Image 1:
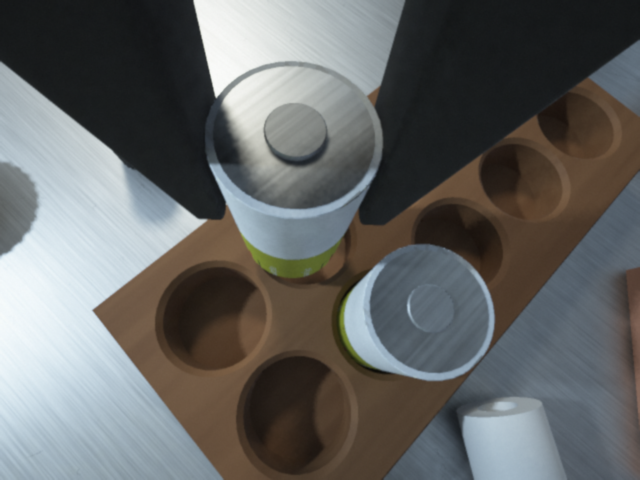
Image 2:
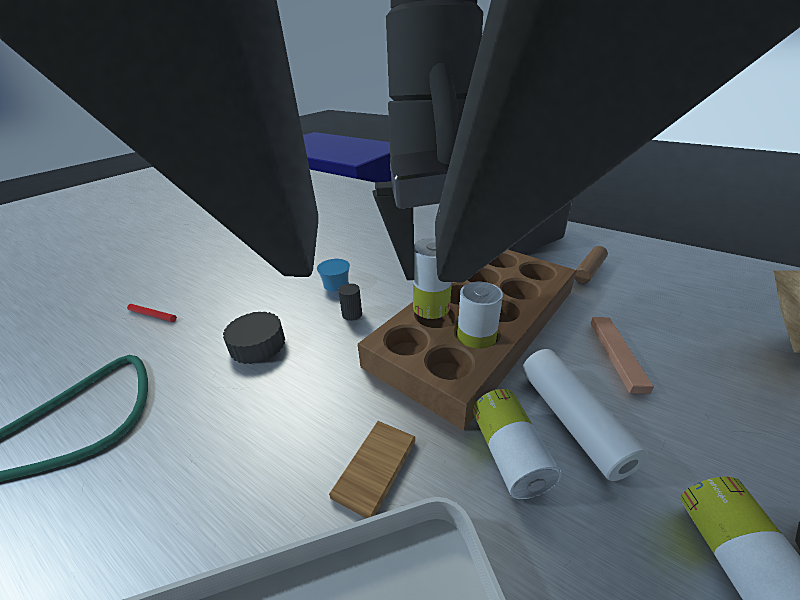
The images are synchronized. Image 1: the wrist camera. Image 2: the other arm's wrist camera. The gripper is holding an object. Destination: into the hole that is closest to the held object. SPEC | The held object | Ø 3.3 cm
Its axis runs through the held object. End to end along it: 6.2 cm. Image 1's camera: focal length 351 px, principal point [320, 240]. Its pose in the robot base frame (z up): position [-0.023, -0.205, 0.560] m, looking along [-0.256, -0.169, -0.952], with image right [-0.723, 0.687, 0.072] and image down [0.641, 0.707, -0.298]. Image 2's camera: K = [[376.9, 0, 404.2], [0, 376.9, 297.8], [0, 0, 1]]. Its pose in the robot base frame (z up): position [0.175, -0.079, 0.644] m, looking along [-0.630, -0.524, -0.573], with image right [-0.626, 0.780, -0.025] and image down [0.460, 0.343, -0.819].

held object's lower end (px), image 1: [292, 231]
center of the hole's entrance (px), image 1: [305, 236]
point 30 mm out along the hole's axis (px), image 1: [308, 205]
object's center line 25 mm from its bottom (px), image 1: [293, 205]
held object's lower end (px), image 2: [431, 307]
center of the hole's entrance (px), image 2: [435, 314]
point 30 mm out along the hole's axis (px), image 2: [436, 286]
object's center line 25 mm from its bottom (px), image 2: [432, 284]
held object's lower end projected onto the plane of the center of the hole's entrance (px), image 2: [431, 315]
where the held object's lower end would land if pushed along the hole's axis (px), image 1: [292, 239]

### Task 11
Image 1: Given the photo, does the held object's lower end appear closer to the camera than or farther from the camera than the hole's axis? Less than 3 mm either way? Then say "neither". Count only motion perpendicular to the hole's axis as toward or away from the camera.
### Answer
neither

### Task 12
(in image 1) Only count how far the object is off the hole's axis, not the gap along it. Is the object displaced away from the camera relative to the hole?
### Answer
No

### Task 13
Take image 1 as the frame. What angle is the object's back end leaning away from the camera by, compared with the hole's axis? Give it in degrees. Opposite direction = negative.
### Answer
-1.5

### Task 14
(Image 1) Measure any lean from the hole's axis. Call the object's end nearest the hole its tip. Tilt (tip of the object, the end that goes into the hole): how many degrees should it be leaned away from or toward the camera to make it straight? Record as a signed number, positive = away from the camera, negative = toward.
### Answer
-1.5°

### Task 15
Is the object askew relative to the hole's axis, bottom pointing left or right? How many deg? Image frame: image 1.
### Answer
0.7 degrees left
